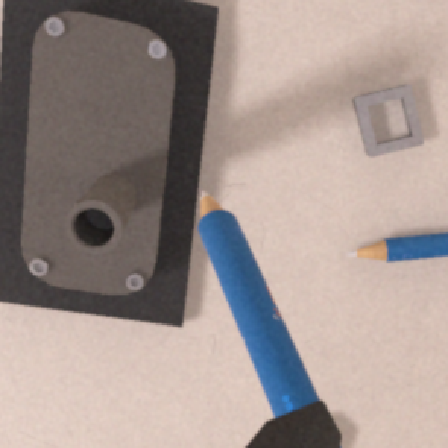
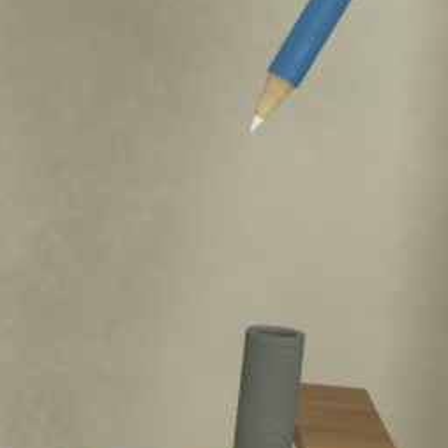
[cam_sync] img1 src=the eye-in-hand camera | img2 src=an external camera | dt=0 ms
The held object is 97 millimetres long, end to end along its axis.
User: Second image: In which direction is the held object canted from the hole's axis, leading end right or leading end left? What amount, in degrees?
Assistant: left, 25°
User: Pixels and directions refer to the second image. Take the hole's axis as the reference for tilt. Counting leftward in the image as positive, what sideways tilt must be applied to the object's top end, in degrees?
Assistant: 25°
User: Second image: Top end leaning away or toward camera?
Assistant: away
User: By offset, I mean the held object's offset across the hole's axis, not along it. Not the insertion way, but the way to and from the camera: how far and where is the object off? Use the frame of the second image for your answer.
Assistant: 27.5 mm too far from the camera
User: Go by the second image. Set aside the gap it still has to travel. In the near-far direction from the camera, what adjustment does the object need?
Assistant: Move it nearer the camera.
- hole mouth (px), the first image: (94, 227)
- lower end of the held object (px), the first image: (203, 192)
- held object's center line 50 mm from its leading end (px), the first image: (266, 337)
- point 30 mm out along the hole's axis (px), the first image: (81, 248)
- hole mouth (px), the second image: (275, 331)
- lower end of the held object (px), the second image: (251, 130)
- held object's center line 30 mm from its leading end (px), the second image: (321, 15)
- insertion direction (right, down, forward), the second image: [-0.08, 0.98, 0.18]
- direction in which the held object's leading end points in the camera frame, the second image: [-0.51, 0.86, 0.08]
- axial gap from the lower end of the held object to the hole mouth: 40.1 mm
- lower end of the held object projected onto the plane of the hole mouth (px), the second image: (232, 303)
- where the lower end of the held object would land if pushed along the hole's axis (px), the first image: (202, 173)
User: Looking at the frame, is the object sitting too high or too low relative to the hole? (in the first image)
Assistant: Too high
